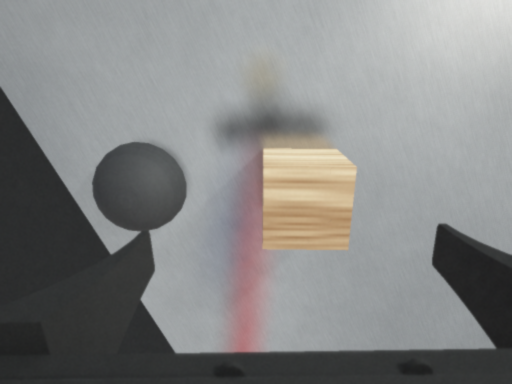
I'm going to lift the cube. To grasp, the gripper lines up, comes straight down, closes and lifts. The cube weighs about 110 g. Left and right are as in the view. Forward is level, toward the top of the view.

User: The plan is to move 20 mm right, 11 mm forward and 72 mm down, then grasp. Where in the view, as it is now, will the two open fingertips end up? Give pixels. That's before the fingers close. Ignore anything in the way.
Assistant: (222, 174) and (410, 169)

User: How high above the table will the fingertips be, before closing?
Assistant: 65 mm

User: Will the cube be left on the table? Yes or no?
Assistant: Yes

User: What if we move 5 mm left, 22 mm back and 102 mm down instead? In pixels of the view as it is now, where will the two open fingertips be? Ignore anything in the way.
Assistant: (193, 207) and (349, 203)

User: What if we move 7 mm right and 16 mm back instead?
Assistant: (174, 284) and (446, 279)

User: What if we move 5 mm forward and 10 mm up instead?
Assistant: (142, 251) and (451, 244)
